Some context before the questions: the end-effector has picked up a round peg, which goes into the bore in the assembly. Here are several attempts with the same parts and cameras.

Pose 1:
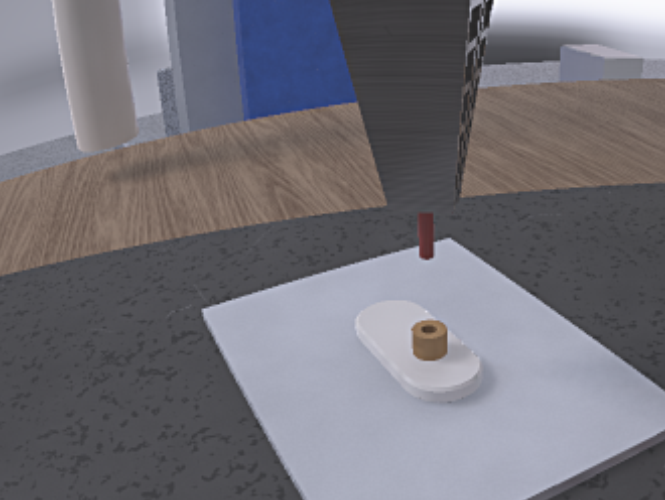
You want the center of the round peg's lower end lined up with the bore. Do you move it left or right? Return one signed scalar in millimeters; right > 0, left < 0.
0.0
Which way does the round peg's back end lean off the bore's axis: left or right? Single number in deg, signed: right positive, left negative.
0
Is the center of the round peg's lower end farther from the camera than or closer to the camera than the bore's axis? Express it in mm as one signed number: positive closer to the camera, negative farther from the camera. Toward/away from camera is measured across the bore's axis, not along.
0.0
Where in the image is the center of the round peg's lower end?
[426, 256]
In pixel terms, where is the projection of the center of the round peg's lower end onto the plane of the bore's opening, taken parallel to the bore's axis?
[429, 328]

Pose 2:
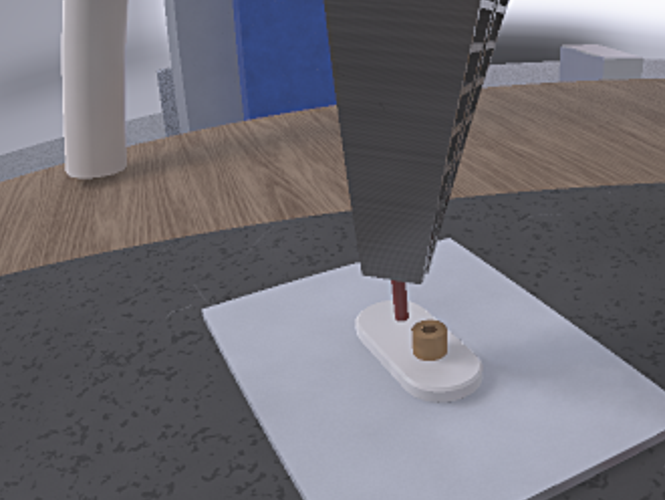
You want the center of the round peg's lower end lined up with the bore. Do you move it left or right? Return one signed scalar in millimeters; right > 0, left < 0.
+7.8
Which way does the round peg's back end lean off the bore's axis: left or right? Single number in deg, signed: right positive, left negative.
-2
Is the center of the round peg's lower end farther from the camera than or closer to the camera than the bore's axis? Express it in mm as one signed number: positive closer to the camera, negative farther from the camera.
-2.9
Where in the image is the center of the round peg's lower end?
[402, 318]
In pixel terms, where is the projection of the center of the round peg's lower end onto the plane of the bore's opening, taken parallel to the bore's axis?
[402, 325]

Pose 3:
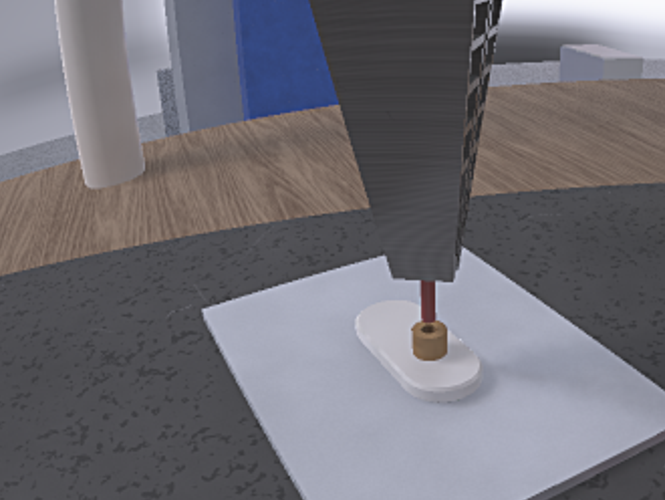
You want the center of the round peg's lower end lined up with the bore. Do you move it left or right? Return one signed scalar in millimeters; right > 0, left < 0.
0.0
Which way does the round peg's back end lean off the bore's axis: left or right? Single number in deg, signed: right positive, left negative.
0
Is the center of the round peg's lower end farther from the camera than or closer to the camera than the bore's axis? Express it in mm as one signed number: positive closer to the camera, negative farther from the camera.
0.0
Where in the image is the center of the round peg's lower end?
[428, 320]
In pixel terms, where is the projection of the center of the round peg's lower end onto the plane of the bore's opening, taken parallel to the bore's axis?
[429, 328]

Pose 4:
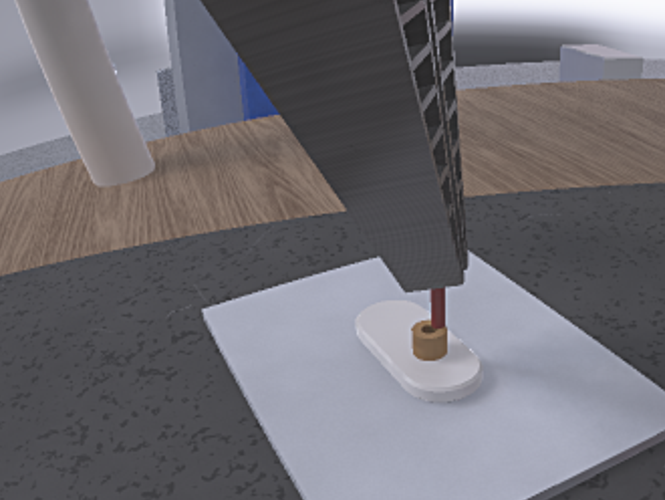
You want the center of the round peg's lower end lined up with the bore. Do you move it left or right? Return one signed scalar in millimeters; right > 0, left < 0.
-2.8
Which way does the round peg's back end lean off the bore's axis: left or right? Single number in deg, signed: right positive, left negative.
0
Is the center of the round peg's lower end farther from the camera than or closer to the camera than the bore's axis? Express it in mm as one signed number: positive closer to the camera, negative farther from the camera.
-1.4
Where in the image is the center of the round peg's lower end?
[438, 325]
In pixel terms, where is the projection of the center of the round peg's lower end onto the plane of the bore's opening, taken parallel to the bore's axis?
[438, 326]

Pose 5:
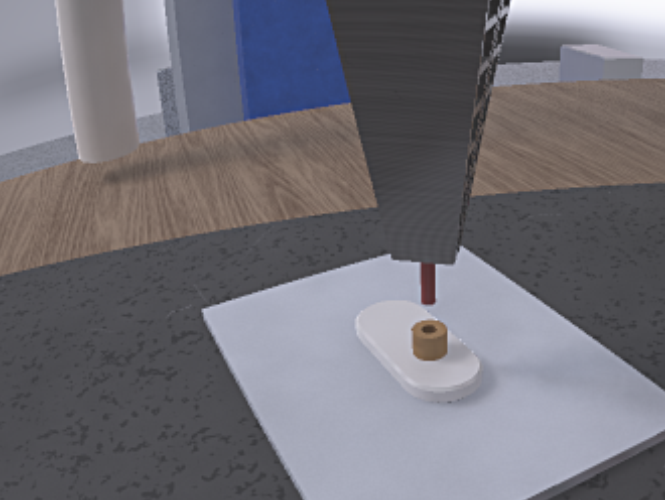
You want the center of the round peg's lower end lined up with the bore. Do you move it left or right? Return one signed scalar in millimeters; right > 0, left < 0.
-0.1
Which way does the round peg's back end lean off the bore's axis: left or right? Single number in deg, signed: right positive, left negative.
0
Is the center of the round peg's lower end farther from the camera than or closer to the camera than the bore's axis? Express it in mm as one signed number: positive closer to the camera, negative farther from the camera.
+0.2
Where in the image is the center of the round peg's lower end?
[428, 302]
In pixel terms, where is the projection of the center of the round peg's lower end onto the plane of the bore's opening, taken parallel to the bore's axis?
[429, 329]

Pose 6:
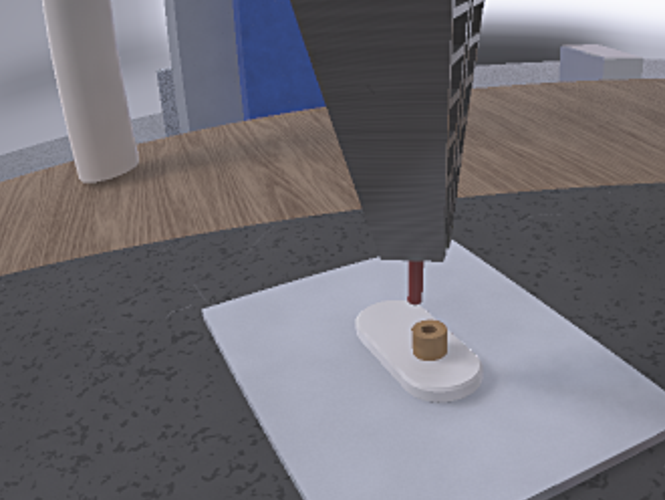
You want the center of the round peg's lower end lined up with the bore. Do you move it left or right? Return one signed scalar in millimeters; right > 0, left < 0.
+3.8
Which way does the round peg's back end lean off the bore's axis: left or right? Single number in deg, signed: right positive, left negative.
+4
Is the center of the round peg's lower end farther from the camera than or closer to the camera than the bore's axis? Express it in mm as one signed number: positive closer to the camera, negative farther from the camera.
+3.6
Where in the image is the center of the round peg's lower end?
[414, 301]
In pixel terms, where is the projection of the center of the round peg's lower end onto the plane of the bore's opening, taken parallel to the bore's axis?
[416, 336]

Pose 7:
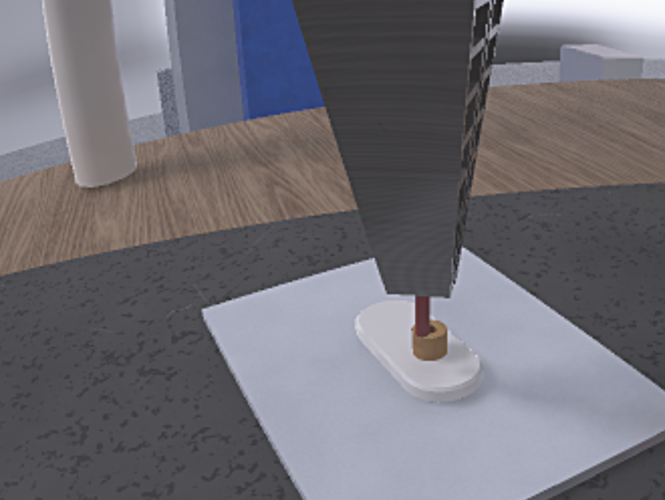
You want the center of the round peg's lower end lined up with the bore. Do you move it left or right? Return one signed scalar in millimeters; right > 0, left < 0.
+2.0
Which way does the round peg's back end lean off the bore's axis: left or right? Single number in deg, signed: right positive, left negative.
+3
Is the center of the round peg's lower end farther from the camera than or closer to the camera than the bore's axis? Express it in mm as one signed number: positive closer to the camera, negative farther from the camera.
+8.9
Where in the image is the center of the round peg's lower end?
[422, 333]
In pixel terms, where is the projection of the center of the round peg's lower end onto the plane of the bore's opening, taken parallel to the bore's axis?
[422, 346]
